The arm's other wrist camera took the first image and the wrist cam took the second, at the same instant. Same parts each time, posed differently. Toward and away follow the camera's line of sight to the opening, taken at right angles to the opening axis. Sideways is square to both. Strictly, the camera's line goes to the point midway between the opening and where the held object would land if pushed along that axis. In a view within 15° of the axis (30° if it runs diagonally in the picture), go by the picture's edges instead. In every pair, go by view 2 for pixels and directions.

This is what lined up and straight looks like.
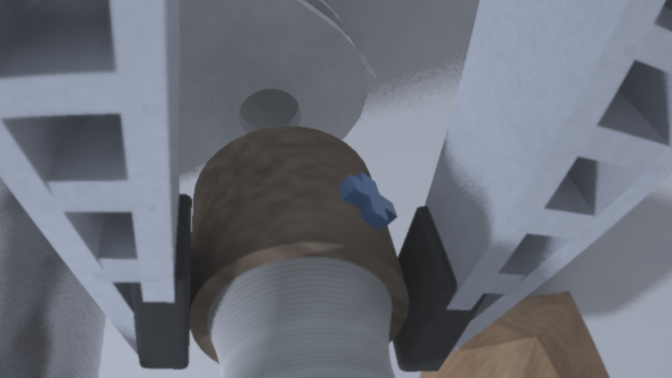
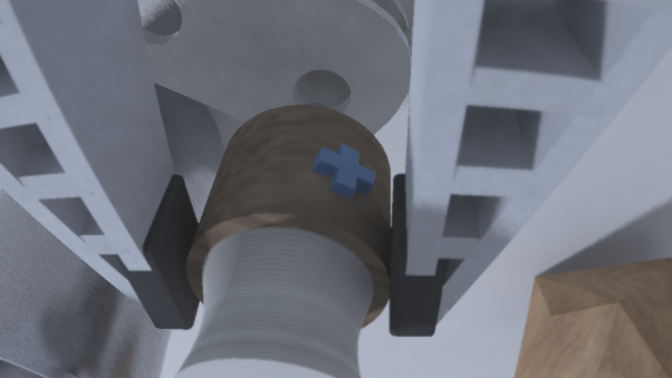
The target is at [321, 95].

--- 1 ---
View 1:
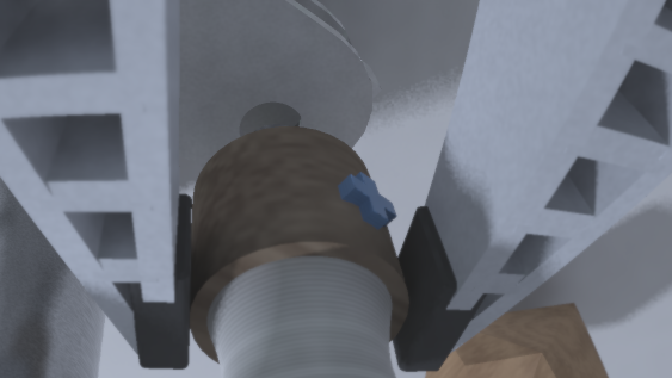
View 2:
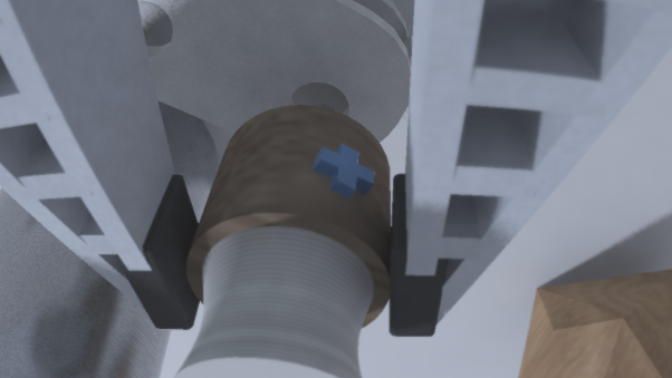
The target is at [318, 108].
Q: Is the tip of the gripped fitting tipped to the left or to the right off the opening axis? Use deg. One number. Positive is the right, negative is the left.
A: 0

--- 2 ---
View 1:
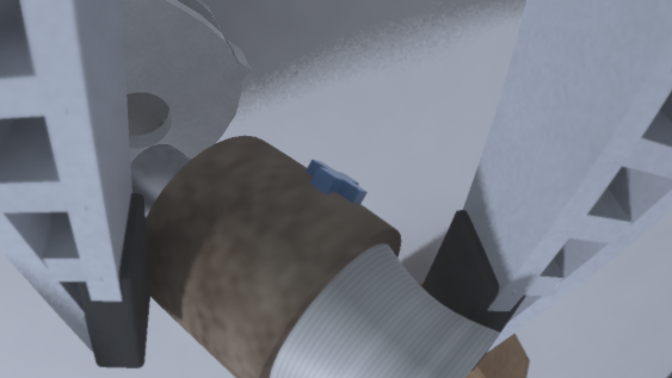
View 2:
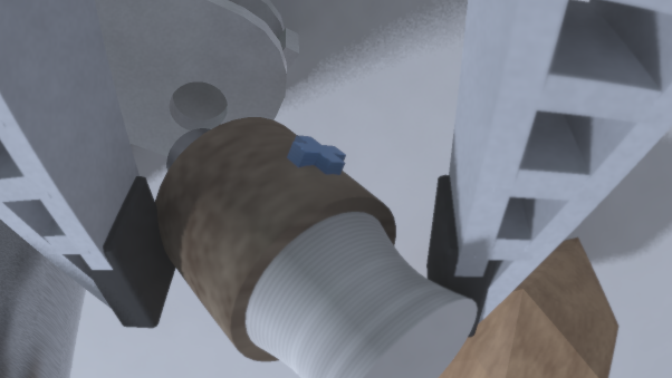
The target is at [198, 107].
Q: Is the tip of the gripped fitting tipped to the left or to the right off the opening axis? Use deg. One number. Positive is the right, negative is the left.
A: -31

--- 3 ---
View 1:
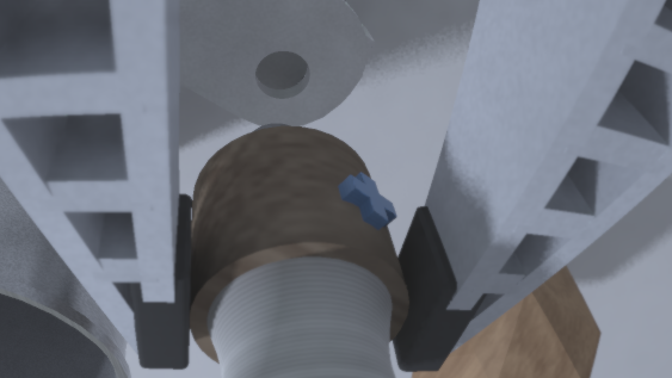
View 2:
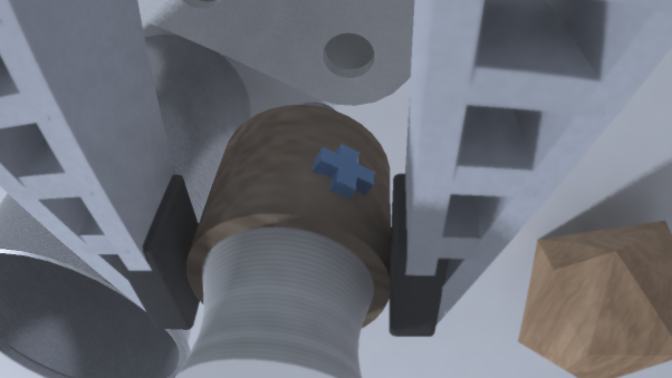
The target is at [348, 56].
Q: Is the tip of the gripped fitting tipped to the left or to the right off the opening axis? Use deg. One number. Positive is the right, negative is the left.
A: 0

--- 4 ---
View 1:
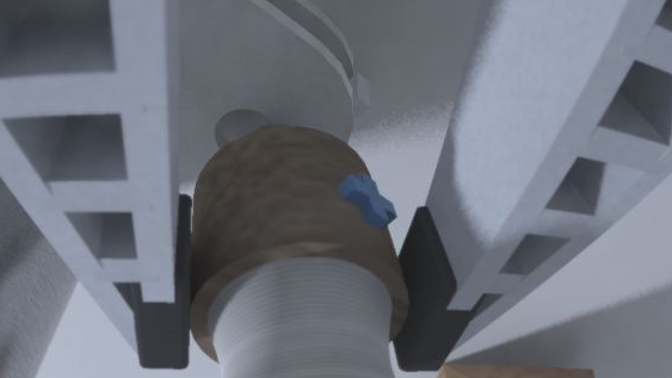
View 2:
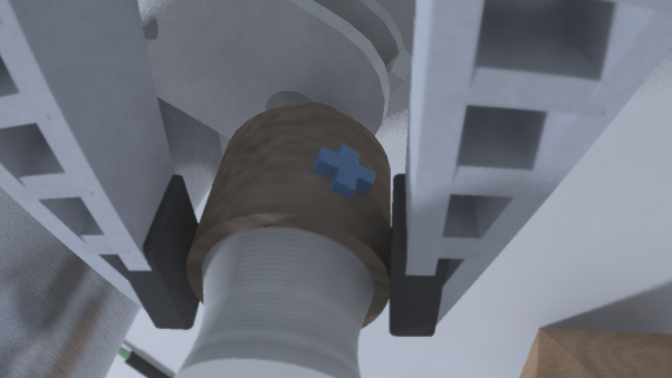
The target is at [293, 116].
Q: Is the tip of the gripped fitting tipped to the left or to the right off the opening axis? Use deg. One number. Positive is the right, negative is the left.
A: -10

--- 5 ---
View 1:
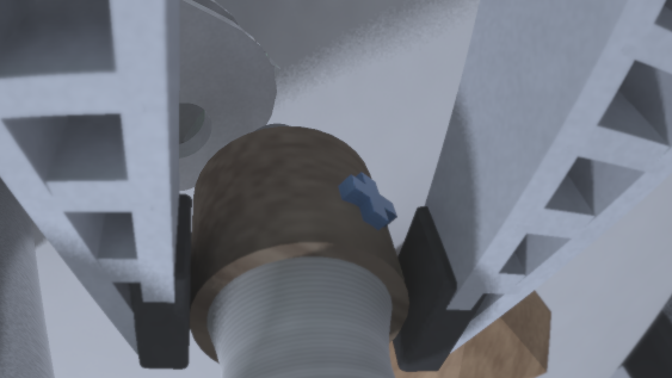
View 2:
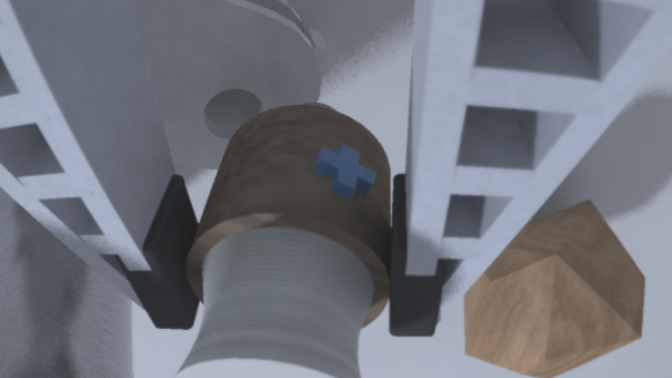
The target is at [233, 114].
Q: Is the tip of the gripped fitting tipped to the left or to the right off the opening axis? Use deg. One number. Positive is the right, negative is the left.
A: +17
